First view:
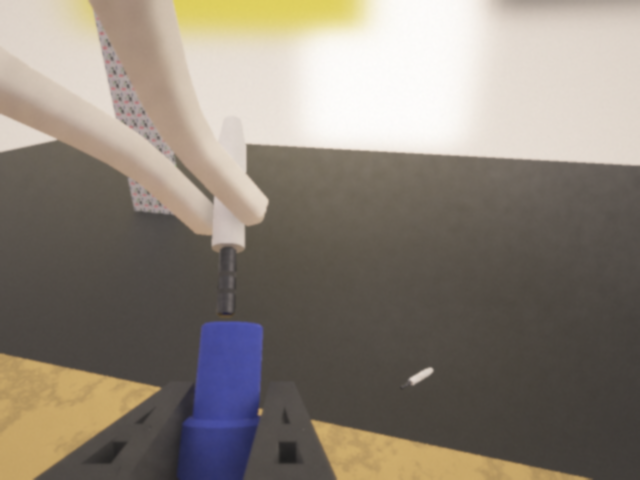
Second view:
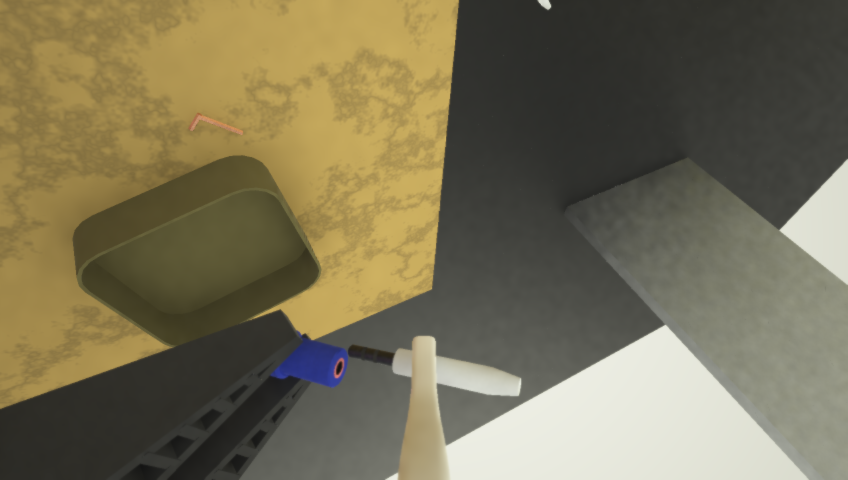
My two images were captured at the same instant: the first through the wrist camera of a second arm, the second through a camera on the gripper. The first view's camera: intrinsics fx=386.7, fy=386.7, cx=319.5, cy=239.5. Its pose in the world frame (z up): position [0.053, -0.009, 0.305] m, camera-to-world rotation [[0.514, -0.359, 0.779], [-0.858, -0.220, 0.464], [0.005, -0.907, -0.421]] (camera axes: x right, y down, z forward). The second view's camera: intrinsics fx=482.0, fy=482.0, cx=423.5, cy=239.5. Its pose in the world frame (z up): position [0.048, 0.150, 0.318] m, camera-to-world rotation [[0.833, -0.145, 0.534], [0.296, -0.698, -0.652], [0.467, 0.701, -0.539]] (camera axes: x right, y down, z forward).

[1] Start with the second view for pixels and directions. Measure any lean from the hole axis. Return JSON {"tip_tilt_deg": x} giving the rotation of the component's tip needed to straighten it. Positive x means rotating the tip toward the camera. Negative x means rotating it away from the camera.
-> {"tip_tilt_deg": 3}
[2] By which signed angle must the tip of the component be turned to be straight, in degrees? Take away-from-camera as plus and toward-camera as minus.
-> -3°
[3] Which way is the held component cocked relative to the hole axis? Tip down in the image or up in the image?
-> Down
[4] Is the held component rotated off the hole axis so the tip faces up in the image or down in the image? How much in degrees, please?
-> Down, 2°
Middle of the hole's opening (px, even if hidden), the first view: [232, 325]
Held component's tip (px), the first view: [225, 316]
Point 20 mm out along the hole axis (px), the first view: [240, 221]
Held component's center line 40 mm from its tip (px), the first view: [231, 141]
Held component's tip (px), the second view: [350, 350]
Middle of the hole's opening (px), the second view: [339, 368]
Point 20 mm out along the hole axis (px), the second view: [407, 387]
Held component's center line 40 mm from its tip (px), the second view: [496, 382]
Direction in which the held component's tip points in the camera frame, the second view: [-0.94, -0.11, 0.33]
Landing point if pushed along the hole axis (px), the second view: [342, 348]
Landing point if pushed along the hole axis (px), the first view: [224, 328]
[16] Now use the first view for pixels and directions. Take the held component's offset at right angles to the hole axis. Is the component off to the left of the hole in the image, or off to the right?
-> It's off to the left.
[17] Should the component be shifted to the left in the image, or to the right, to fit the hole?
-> It should be shifted to the right.
